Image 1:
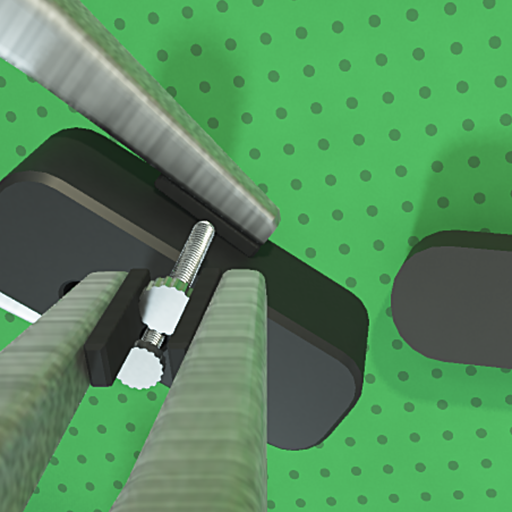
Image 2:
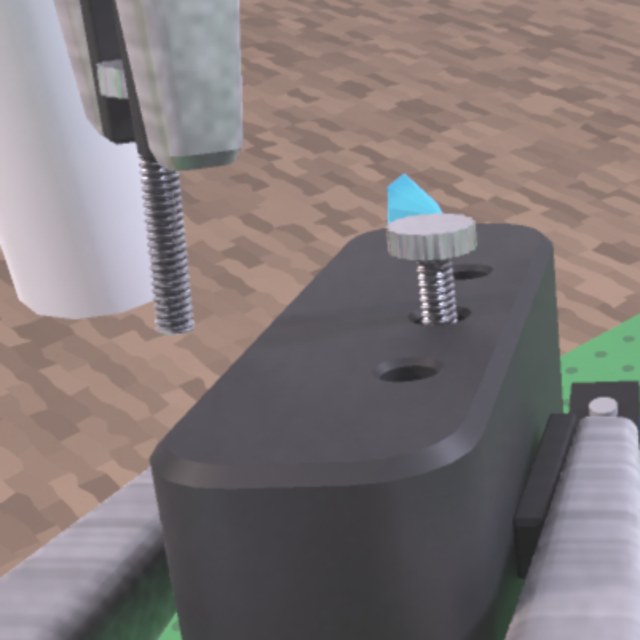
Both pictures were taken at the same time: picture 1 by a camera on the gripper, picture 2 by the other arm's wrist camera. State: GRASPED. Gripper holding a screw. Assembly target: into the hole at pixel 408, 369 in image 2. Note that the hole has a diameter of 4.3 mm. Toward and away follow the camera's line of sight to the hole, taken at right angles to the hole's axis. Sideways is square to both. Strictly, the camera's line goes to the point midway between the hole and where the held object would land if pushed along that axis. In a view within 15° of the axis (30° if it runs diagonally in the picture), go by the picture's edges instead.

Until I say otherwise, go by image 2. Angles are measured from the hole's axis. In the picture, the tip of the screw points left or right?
left
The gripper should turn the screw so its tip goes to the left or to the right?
So the tip goes to the right.
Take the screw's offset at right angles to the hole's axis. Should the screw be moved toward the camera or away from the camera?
toward the camera
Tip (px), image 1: (204, 229)
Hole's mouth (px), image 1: (76, 295)
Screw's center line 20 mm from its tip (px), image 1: (169, 304)
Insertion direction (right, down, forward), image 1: [-0.01, -0.42, 0.91]
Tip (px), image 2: (175, 329)
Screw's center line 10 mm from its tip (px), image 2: (163, 210)
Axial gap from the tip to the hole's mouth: 0.2 mm
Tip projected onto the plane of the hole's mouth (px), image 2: (175, 332)
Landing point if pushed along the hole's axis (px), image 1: (204, 228)
